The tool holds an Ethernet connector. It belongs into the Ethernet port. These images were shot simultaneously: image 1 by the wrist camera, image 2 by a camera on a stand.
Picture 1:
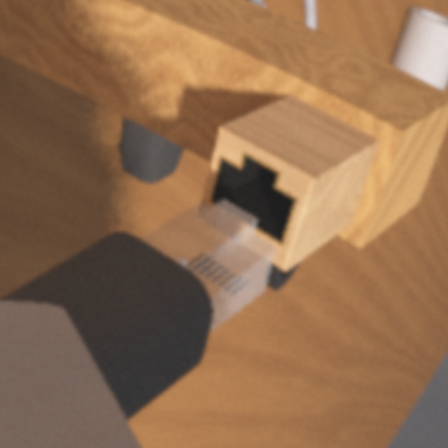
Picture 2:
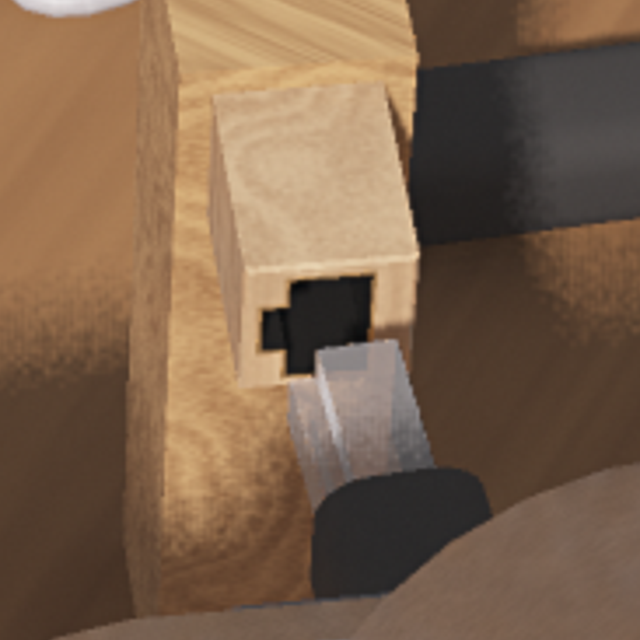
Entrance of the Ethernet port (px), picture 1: x=251, y=200
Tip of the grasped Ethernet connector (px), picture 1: x=233, y=245
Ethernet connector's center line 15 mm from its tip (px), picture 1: x=155, y=298
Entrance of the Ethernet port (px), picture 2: x=328, y=325
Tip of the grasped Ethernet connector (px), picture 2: x=353, y=388
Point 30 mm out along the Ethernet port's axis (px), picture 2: x=383, y=608
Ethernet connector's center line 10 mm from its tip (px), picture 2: x=381, y=482
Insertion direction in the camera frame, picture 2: [-0.12, -0.69, 0.71]
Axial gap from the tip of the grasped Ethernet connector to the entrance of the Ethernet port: 10.6 mm
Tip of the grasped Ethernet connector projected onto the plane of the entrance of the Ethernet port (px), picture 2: x=334, y=290
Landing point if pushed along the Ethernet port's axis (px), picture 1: x=277, y=217

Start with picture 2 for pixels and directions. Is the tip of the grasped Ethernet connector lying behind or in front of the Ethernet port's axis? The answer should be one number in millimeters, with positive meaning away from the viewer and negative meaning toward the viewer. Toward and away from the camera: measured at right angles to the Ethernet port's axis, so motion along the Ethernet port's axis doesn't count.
-4.2

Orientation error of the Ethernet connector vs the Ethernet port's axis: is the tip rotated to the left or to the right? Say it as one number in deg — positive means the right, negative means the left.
-4

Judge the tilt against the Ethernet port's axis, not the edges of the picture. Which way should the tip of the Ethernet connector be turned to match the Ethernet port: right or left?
Right
